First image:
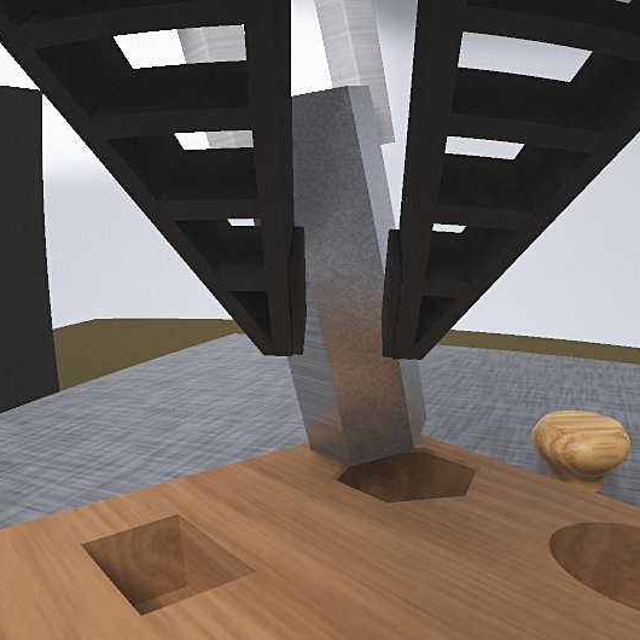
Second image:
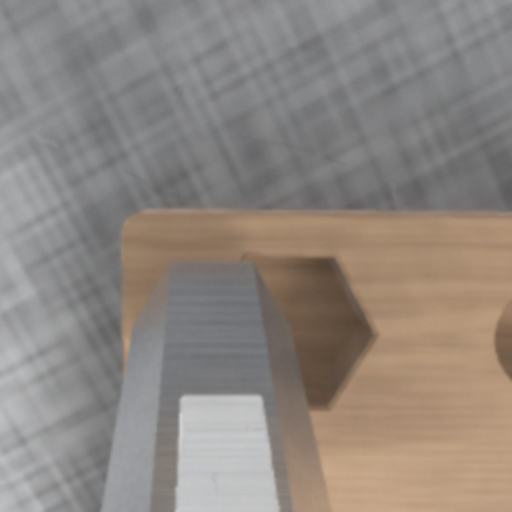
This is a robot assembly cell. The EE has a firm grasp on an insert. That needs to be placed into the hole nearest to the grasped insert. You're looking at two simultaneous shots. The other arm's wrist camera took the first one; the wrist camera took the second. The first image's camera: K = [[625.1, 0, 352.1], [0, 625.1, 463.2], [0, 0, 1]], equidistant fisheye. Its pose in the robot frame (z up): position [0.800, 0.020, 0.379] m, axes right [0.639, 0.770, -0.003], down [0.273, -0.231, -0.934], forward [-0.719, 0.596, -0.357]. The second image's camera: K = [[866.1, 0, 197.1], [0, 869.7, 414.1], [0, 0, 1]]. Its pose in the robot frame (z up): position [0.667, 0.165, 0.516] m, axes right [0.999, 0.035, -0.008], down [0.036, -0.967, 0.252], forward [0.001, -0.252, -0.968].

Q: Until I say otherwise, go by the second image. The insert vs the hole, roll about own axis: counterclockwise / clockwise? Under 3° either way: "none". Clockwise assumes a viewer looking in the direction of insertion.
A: none
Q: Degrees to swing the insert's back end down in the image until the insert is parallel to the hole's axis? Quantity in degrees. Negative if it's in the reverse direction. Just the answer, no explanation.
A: -15
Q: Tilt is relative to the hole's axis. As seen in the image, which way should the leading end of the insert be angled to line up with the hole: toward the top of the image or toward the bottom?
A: bottom
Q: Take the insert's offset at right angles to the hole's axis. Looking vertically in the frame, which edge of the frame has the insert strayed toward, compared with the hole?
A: The top edge
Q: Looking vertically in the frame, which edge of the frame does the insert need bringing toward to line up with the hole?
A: The bottom edge
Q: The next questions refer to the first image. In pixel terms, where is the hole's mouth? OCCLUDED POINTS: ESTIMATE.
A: [408, 472]
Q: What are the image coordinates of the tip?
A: [369, 433]
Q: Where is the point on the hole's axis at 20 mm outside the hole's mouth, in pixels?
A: [410, 401]
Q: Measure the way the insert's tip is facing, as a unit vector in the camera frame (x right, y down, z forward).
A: [0.19, 0.84, 0.51]
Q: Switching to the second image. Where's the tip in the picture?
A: [211, 327]
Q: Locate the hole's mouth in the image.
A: [288, 333]
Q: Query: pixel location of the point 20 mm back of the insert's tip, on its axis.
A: [212, 366]
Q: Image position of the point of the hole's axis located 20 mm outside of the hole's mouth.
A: [297, 348]
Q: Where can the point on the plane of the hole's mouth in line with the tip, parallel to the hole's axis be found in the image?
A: [210, 323]
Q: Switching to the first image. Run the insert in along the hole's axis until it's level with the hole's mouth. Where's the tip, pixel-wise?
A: [369, 453]
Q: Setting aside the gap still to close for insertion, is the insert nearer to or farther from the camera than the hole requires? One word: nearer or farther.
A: farther
